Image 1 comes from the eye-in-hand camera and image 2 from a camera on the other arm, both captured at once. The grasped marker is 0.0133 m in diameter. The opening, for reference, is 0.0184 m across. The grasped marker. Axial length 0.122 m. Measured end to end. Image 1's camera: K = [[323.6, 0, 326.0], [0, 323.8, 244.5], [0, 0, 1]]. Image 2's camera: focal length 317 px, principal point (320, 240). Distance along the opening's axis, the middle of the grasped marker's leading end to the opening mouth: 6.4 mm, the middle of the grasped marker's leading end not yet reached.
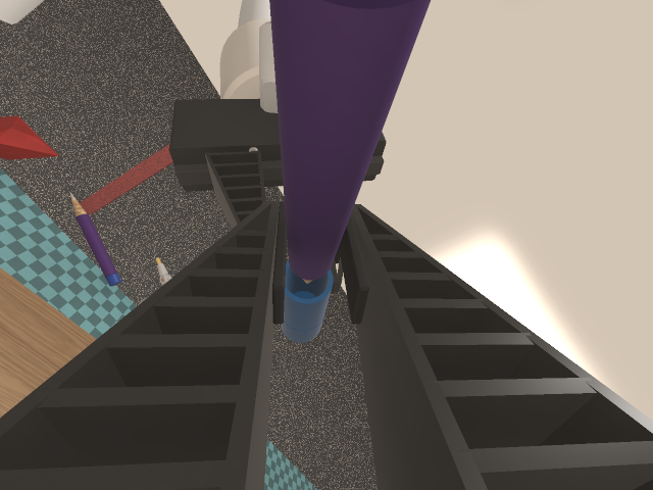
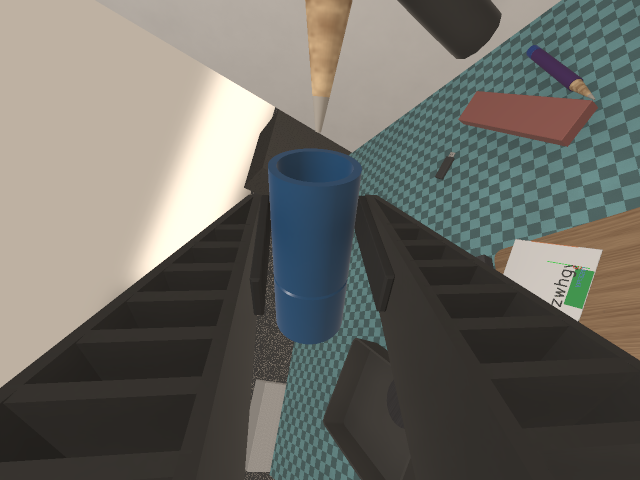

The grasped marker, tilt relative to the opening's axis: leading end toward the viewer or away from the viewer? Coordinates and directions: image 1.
Away
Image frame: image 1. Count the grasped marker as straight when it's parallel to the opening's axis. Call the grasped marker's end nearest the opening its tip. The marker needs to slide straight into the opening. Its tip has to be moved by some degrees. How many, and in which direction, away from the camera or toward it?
13 degrees, toward the camera.
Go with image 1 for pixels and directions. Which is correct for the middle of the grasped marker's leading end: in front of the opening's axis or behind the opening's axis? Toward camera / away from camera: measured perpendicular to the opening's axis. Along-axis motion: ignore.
In front
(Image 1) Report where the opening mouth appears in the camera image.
(306, 278)
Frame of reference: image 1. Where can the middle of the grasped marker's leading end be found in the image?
(307, 281)
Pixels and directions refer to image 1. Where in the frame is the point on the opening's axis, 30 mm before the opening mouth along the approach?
(311, 238)
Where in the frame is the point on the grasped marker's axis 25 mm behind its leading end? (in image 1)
(309, 264)
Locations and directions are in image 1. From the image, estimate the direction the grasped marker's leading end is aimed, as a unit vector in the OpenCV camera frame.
[-0.09, 0.33, 0.94]
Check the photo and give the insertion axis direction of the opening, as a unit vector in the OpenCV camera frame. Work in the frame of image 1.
[-0.11, 0.54, 0.83]
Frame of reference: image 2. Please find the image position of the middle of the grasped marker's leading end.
(318, 132)
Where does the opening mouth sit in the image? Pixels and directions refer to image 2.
(315, 165)
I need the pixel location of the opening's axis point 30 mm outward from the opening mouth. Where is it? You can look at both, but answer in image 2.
(321, 10)
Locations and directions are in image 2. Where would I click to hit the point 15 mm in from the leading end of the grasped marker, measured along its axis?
(323, 60)
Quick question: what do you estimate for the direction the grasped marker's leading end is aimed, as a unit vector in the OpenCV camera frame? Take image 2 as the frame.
[-0.08, 0.92, 0.39]
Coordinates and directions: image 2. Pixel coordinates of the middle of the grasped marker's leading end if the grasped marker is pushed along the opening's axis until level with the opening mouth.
(317, 157)
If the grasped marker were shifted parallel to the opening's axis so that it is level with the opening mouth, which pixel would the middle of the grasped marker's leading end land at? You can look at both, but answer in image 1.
(306, 288)
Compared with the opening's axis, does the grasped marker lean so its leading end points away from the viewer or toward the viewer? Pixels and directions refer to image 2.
Toward
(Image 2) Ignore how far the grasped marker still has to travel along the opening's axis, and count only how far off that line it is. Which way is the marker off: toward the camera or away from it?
Away from the camera, 4.8 mm.
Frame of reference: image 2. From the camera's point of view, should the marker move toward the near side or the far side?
Toward the near side.
